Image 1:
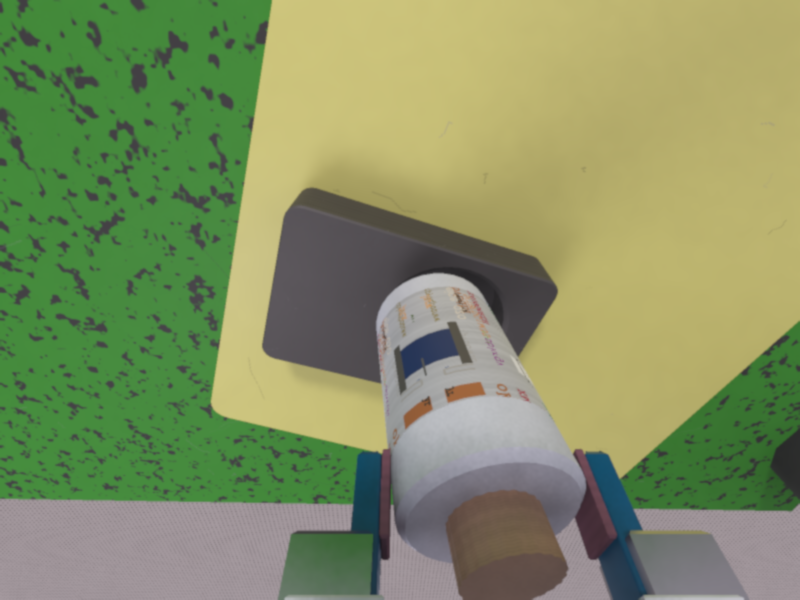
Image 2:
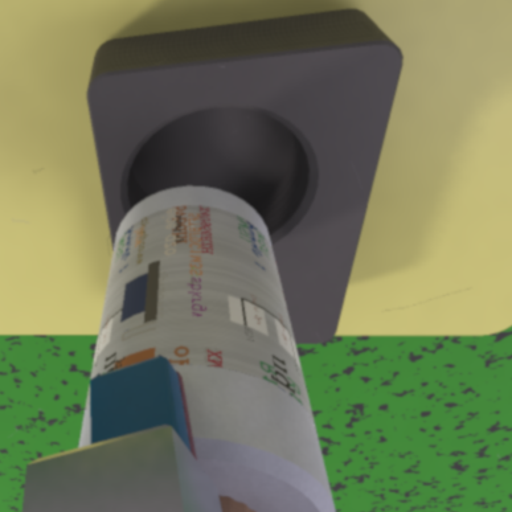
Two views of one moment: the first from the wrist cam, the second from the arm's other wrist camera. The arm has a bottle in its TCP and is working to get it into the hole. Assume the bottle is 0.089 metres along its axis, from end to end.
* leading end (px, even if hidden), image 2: (190, 247)
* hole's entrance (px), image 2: (216, 192)
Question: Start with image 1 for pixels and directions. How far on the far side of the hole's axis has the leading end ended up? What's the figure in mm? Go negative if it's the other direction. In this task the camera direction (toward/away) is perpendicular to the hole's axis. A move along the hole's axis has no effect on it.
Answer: -12
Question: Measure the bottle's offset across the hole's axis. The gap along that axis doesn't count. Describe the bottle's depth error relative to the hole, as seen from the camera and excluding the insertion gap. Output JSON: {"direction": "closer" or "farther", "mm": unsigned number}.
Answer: {"direction": "closer", "mm": 12}
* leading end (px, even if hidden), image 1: (431, 320)
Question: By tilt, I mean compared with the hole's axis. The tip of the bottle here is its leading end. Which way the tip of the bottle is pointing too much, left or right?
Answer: It points too much to the left.
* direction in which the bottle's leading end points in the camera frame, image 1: [-0.11, -0.52, 0.85]
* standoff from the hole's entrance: 13 mm
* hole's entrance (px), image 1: (444, 324)
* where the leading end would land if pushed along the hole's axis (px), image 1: (429, 303)
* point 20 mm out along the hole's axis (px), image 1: (449, 354)
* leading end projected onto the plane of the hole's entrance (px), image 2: (187, 220)
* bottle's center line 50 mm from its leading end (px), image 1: (463, 422)
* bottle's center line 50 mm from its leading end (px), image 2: (193, 392)
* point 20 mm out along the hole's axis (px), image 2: (223, 237)
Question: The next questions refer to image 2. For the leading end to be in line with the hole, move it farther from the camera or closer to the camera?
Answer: closer
